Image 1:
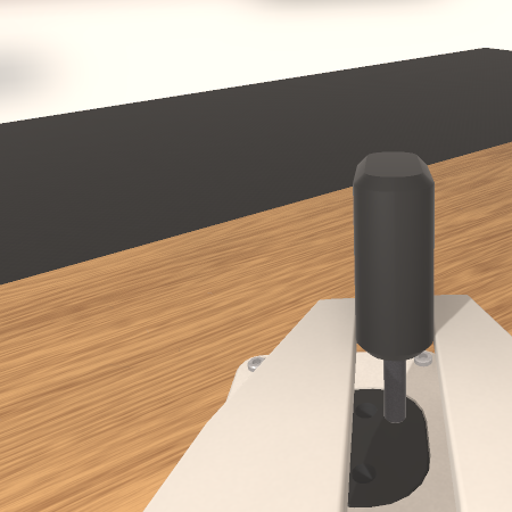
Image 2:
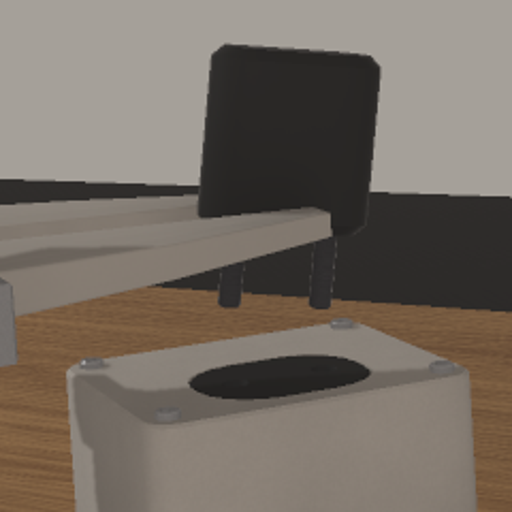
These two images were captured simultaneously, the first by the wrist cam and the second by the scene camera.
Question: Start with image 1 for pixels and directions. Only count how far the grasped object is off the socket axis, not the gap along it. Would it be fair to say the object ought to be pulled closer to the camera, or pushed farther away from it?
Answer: pushed
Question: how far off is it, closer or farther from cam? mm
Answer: closer, 3 mm
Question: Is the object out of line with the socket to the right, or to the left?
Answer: right
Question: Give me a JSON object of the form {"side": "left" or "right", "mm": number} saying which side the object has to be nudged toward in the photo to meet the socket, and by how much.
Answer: {"side": "left", "mm": 7}
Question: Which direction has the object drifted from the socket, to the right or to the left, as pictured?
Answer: It has drifted to the right.
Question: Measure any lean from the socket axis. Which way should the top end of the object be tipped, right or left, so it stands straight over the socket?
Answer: It should be tipped left.
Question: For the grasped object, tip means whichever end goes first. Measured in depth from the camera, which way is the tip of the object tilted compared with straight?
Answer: Toward the camera
